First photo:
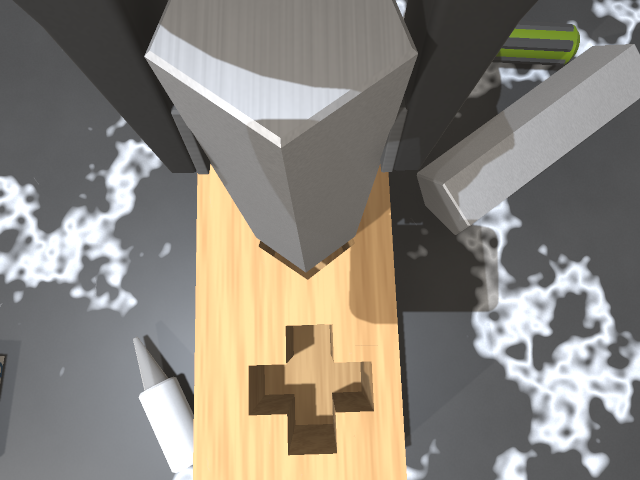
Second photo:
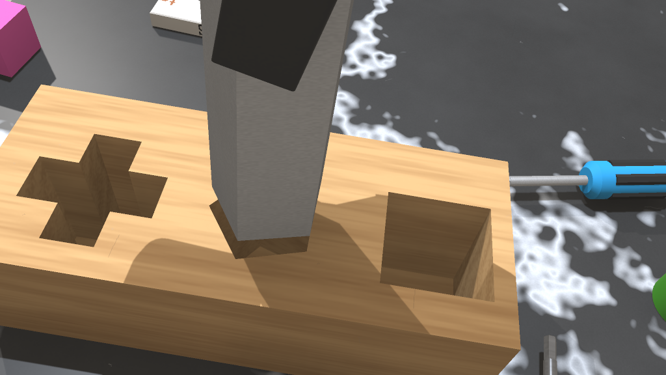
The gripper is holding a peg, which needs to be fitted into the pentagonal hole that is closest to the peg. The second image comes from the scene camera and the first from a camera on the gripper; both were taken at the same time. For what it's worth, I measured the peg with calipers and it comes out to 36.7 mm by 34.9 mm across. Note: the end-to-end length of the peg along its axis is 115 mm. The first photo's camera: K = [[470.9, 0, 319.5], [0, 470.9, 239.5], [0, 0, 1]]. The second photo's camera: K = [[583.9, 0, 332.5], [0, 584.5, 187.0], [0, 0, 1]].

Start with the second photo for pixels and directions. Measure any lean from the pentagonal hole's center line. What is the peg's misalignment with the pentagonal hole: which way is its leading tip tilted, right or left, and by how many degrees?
Left, 2 degrees

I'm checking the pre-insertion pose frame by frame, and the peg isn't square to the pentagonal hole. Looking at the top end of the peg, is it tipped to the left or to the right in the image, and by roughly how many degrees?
To the right, about 2°

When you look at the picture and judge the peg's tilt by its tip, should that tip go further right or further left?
The tip should go further right.

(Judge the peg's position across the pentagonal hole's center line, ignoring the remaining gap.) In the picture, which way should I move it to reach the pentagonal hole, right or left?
left
